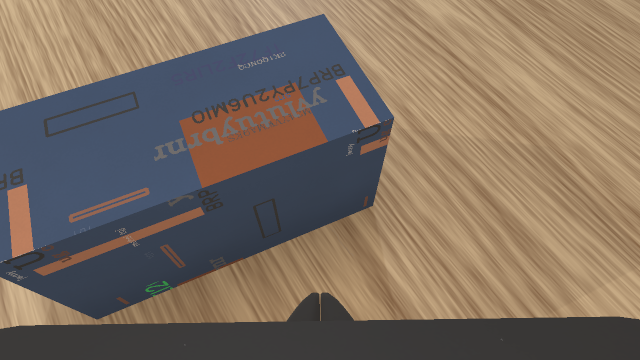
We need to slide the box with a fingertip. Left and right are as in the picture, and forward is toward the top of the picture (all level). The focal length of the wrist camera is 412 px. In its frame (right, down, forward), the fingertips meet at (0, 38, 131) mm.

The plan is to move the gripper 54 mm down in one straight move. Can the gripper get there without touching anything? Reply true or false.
true

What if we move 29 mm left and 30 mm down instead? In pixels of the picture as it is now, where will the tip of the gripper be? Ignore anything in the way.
(243, 319)

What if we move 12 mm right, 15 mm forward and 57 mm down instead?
(347, 296)

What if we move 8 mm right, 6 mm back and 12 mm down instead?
(344, 325)
